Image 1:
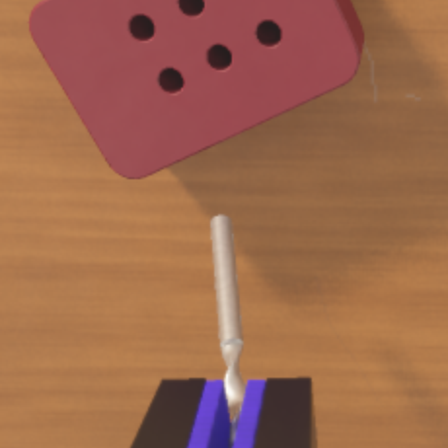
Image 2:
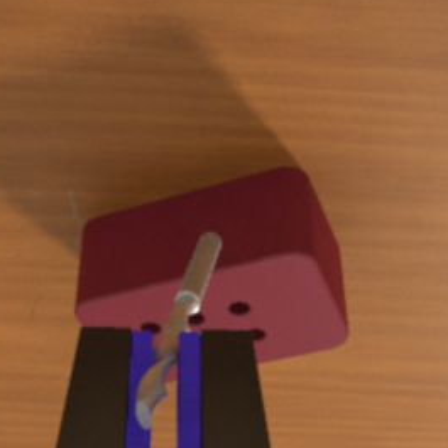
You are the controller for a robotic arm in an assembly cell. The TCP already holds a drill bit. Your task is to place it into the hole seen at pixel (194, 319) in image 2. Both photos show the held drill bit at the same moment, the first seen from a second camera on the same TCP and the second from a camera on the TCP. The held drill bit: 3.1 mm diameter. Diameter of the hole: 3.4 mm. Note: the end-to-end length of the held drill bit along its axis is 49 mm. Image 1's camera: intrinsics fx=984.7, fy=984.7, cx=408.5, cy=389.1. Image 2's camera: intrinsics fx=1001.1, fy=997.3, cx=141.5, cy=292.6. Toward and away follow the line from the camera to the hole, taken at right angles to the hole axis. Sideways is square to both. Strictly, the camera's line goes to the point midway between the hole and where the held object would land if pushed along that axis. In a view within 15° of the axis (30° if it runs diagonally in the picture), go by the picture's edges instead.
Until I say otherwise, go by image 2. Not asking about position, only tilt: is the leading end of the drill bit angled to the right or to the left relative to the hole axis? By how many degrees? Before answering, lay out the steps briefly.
Leading end at (210, 241)
30 mm back along its center line: (176, 330)
If it were straight, that would be at (211, 428)
The difference has a component of 34.9 px to the left
At about 8.6 px/mm, that's 34.9 / 8.6 = 4.1 mm
Its tail end leans asin(4.1 / 30) = 8° that way, so its leading end points to the right
Final answer: Right, 8°

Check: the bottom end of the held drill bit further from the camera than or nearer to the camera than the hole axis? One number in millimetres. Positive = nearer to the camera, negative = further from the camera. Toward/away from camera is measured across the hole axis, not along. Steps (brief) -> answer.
Image 2: leading end at (210, 241), hole at (194, 319)
Image 1: leading end at (221, 221), hole at (219, 57)
Let g be the gap along the axis, d the offset away from image 2's camera, and s the offset to the right in image 2
s ≈ 2.4 mm
In image 2 it looks -10.9 mm out along the axis: 0.8 g + 0.59 d - 0.01 s = -10.9
In image 1 it looks 16.9 mm out along the axis: 0.25 g - 0.66 d + 0.71 s = 16.9
Solving: g = 2.6 mm, d = -22.0 mm
Final answer: 22.0

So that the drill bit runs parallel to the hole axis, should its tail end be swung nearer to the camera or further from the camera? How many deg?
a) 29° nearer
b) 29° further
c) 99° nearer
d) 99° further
b

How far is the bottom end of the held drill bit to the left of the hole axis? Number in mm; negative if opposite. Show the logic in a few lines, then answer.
Leading end at (210, 241), hole at (194, 319)
Gap along the axis ≈ 2.7 mm
Pushed straight in, it lands at (210, 226)
Its miss has a component of 16.4 px to the right
Scale that way ≈ 6.7 px/mm
Offset = 16.4 / 6.7 = 2.4 mm
Final answer: -2.4
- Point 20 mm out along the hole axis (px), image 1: (191, 90)
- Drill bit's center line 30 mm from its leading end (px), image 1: (236, 396)
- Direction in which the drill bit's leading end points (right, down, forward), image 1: [-0.16, -0.84, 0.52]
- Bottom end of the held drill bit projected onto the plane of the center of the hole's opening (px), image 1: (224, 214)
